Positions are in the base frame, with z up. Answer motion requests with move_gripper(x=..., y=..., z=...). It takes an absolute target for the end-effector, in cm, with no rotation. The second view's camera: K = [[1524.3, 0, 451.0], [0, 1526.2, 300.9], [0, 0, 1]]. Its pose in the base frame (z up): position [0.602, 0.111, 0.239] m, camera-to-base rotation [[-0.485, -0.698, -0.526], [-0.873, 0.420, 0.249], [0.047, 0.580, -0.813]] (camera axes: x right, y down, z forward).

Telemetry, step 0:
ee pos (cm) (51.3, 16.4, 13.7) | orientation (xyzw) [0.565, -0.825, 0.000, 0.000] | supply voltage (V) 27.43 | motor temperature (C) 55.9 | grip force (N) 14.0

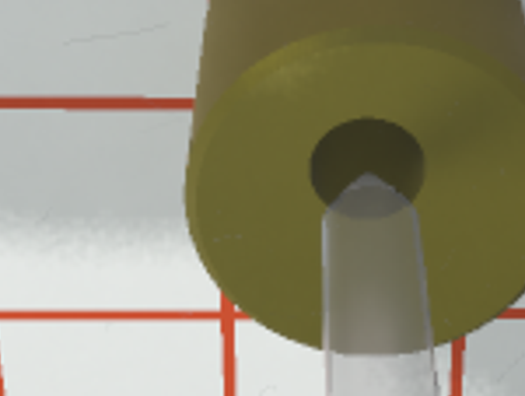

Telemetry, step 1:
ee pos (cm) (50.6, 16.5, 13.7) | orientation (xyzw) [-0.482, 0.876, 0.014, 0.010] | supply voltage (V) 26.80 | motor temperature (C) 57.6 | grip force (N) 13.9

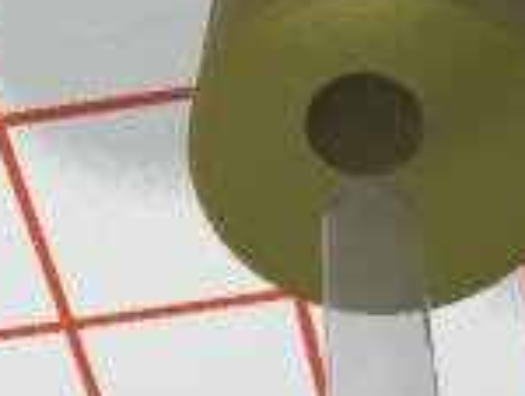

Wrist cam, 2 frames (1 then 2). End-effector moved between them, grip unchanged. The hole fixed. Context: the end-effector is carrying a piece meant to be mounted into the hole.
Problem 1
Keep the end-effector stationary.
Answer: move_gripper(x=50.6, y=16.5, z=13.7)
